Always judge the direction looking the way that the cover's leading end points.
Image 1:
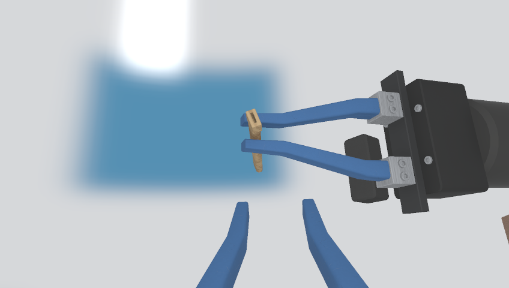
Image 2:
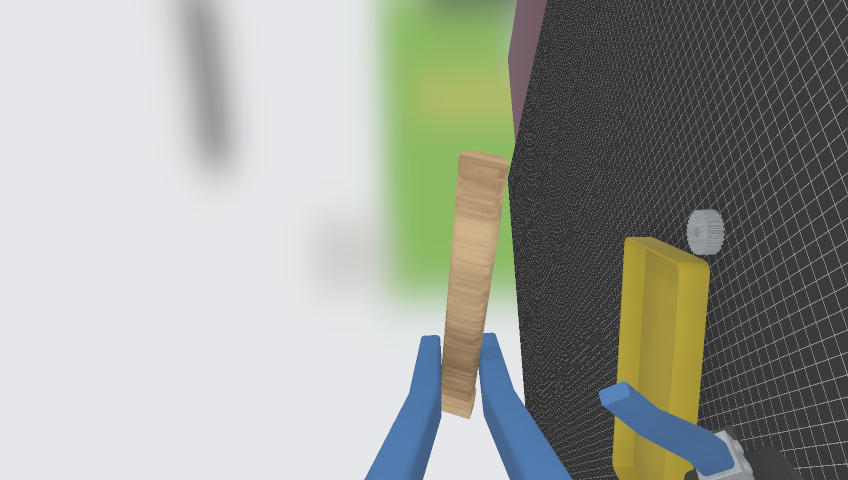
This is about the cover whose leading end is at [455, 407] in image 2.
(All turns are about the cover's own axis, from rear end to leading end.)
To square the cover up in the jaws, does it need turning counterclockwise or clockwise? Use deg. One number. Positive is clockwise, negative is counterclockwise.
-18
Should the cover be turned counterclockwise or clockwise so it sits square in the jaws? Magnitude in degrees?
counterclockwise, 18°
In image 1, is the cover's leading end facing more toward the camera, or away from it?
toward
